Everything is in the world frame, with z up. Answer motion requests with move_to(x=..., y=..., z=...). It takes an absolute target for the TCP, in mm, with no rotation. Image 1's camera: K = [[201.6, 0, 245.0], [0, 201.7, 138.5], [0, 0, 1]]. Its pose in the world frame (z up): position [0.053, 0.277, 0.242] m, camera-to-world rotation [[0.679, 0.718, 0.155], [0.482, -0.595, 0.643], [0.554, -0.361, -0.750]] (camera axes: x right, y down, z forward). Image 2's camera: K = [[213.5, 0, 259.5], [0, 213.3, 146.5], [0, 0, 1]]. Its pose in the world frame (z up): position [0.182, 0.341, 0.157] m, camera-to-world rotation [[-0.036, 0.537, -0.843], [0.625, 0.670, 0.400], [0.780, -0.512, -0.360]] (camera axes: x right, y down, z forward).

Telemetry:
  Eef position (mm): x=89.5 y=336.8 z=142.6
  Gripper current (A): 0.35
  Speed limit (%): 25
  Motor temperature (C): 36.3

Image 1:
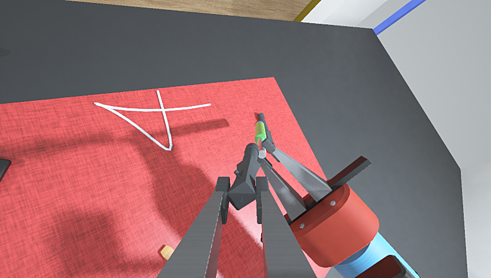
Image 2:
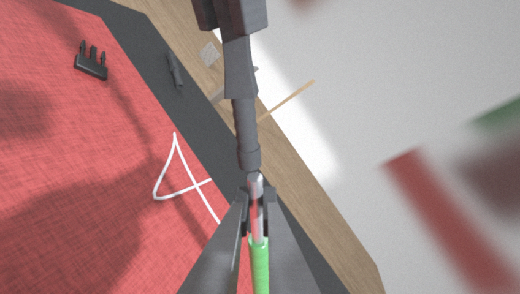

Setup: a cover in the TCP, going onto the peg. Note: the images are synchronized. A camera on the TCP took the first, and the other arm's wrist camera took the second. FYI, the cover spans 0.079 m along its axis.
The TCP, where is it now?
x=89.5 y=336.8 z=142.6

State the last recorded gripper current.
0.35 A

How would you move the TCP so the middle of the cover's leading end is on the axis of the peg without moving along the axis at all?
move_to(x=98.8, y=338.6, z=145.0)
